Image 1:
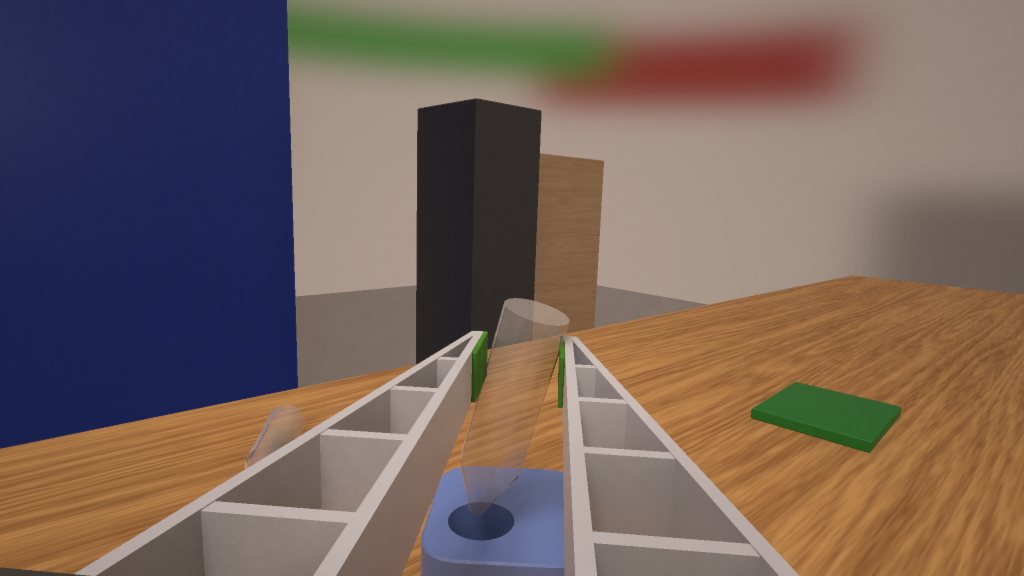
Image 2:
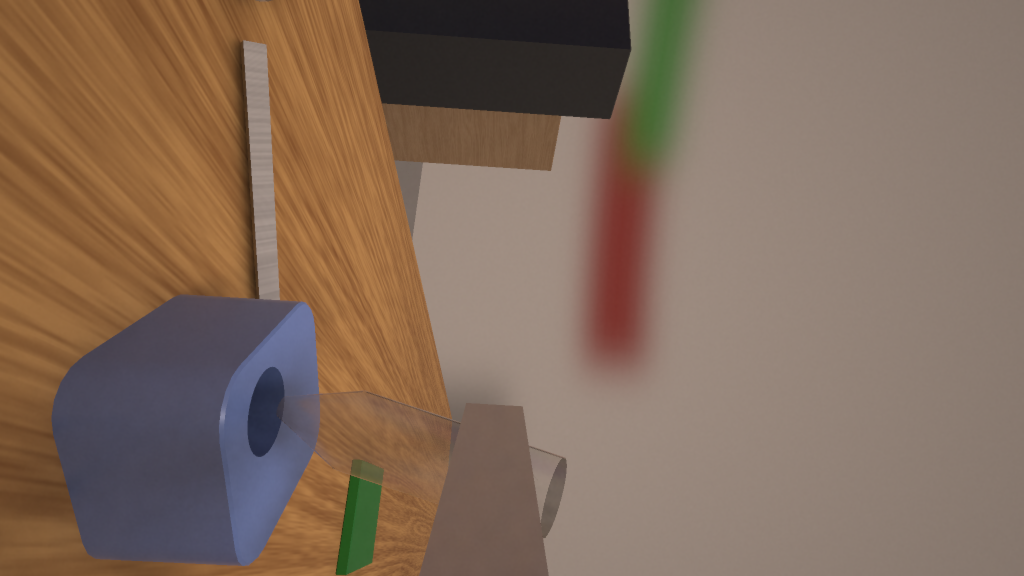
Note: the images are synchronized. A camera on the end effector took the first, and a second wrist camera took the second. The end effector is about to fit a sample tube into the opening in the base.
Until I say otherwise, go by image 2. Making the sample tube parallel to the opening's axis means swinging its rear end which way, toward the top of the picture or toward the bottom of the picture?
up
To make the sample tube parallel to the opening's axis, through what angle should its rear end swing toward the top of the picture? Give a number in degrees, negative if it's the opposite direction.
15
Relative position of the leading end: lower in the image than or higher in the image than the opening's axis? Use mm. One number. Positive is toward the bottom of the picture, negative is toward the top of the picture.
-1.2
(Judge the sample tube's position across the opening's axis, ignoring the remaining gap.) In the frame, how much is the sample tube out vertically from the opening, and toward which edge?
1.2 mm, toward the top edge
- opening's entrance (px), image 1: x=481, y=520
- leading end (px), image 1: x=476, y=509
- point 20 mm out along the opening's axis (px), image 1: x=483, y=453
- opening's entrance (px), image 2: x=267, y=411
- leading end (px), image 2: x=281, y=406
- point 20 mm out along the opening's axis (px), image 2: x=362, y=416
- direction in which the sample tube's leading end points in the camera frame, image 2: [-0.95, -0.32, -0.01]
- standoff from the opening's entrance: 3.1 mm
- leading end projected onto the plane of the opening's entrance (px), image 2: x=266, y=405
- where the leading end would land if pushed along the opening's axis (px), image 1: x=476, y=519
